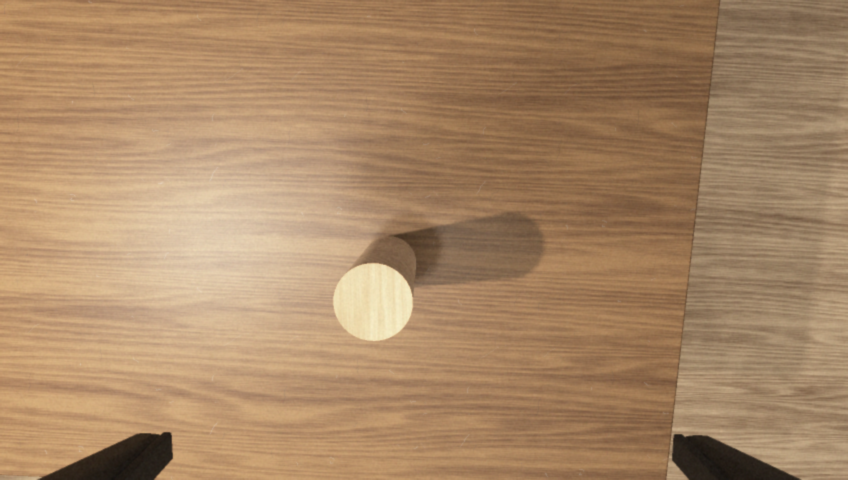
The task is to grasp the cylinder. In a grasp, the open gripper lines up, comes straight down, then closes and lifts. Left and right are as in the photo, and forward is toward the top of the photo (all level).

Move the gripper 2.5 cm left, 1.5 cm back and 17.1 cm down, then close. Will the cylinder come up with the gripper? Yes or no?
Yes

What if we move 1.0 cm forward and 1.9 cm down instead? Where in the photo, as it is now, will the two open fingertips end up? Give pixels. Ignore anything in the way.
[210, 360] and [634, 362]

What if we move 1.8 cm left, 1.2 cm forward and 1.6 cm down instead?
[124, 359] and [561, 361]
